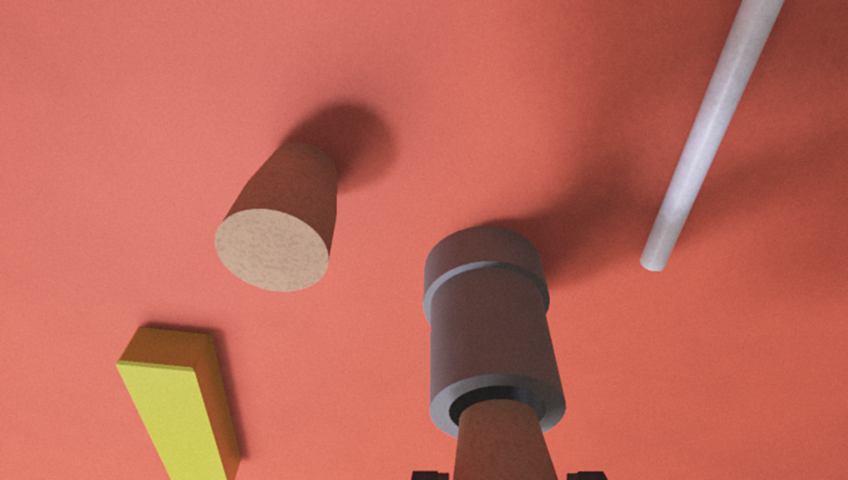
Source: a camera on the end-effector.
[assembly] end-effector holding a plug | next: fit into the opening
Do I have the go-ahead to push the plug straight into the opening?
Yes. It's lined up and straight, so guide it straight in.
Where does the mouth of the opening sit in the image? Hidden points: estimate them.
(497, 412)
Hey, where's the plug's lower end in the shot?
(497, 419)
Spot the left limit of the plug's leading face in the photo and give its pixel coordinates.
(459, 421)
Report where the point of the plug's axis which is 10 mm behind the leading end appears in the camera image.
(502, 466)
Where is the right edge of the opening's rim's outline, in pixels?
(546, 409)
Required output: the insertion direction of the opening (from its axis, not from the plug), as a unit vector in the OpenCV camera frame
[0.02, -0.66, 0.75]
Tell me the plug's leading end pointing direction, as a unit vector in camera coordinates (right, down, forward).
[0.02, -0.66, 0.75]
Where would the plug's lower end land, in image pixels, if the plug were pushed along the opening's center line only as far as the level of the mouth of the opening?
(497, 412)
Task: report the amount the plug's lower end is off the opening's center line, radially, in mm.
0.0 mm
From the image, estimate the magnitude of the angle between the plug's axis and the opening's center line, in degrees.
0°
